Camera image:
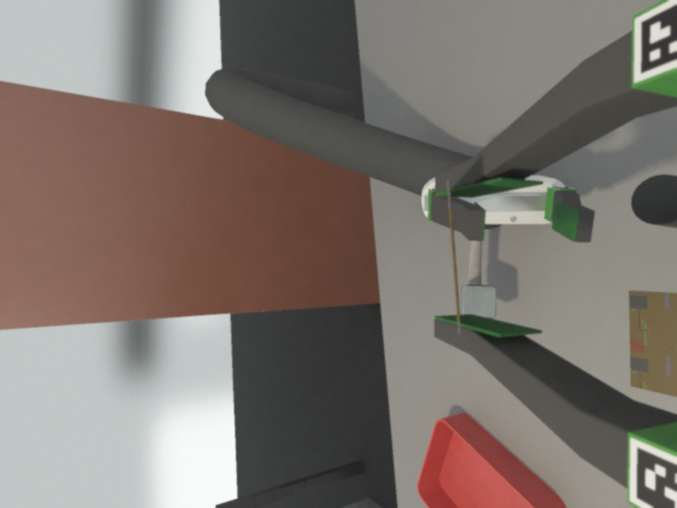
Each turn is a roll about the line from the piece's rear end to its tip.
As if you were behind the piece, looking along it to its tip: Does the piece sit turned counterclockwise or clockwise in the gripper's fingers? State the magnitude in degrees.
counterclockwise, 5°
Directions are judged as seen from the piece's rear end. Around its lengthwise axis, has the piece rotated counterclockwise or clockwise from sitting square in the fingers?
counterclockwise
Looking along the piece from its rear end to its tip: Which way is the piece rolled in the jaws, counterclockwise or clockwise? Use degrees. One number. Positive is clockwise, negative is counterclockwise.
-5
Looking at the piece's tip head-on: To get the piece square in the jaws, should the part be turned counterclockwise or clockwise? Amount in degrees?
counterclockwise, 5°
